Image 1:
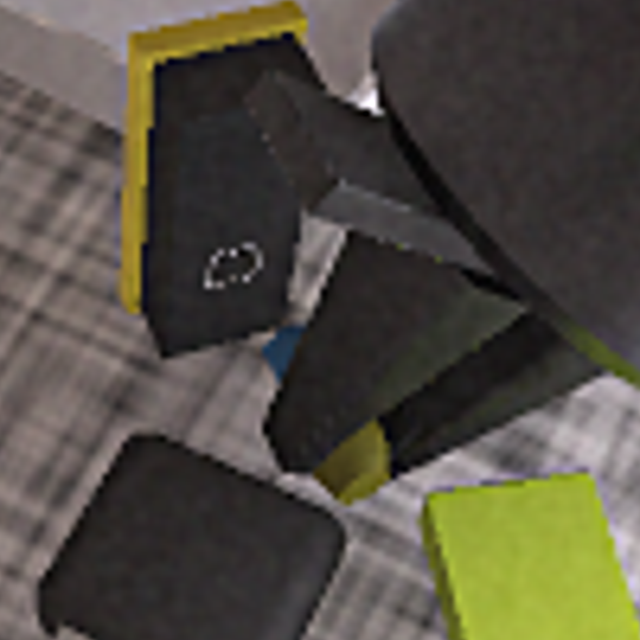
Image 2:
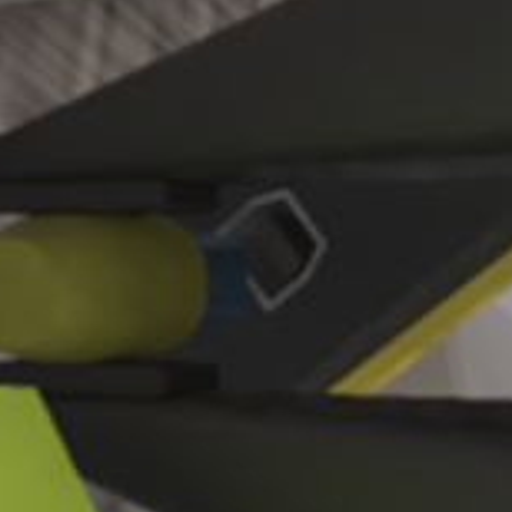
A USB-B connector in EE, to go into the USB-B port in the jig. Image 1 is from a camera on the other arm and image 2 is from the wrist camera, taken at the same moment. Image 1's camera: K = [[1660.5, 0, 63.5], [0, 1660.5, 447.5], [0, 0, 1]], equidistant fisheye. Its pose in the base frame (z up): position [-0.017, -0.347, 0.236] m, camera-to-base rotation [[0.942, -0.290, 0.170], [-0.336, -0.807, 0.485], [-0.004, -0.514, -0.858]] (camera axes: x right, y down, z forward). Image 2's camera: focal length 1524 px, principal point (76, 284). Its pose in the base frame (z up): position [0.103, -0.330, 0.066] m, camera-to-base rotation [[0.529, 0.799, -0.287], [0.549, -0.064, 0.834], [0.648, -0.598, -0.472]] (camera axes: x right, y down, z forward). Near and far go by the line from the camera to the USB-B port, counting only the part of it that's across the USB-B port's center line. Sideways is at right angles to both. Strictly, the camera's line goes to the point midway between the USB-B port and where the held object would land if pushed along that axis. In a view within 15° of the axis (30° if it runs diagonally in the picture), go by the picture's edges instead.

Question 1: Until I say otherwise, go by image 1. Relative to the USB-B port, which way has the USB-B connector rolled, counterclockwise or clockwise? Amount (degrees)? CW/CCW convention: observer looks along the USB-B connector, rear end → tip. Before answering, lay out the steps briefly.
Across its tip, its midline runs from (276, 350) to (304, 323)
Matched to the USB-B port, that would run from (288, 349) to (293, 324)
So it's rolled about 37° clockwise
So: clockwise, 37°
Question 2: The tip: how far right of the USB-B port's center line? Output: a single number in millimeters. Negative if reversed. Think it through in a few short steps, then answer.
Tip at (290, 336), USB-B port at (232, 265)
Gap along the axis ≈ 17.2 mm
Pushed straight in, it lands at (252, 258)
Its miss has a component of 21.3 px right
Scale that way ≈ 5.82 px/mm
Offset = 21.3 / 5.82 = 3.7 mm
So: 3.7
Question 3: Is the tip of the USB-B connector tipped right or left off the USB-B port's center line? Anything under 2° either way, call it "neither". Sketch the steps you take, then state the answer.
Tip at (290, 336)
30 mm back along its center line: (361, 486)
If it were straight, that would be at (361, 486)
The difference has a component of 0.1 px left
At about 6.32 px/mm, that's 0.1 / 6.32 = 0.0 mm
Its rear end leans asin(0.0 / 30) = 0° that way
So: neither
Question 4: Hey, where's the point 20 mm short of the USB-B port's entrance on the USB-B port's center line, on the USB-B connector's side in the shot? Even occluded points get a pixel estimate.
(276, 357)
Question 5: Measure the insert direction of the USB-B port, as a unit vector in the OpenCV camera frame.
[-0.31, -0.82, 0.49]
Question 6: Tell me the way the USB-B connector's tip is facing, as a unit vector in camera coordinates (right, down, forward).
[-0.31, -0.82, 0.49]
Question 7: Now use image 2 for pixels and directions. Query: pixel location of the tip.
(211, 277)
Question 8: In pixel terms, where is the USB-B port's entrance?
(273, 244)
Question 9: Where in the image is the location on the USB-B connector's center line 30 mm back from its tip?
(6, 293)
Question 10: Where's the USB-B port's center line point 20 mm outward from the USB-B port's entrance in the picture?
(168, 249)
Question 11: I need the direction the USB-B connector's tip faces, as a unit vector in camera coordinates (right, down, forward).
[0.56, -0.04, 0.82]
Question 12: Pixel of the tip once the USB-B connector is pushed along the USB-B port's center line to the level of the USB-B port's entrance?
(298, 271)
